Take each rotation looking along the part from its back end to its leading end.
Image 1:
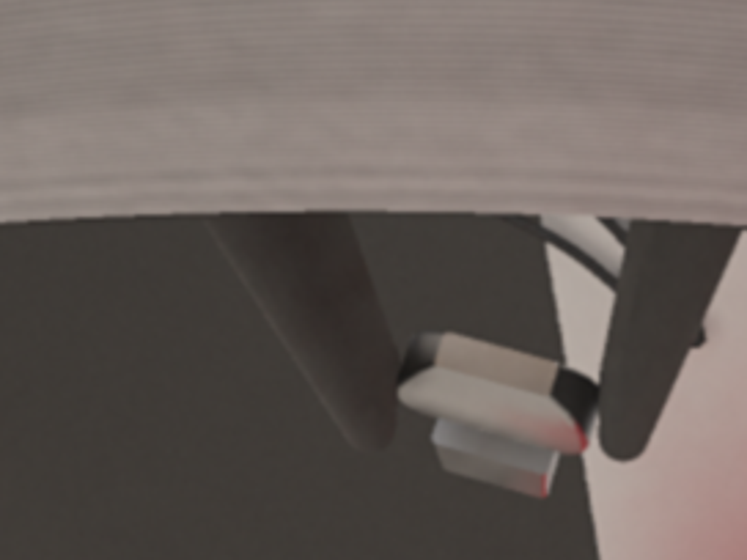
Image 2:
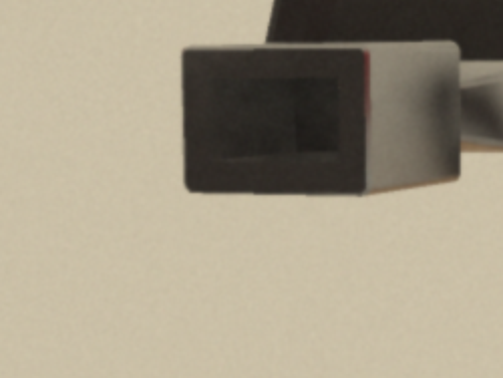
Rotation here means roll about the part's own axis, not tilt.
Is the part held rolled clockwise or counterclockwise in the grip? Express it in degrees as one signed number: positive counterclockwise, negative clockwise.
-14.4
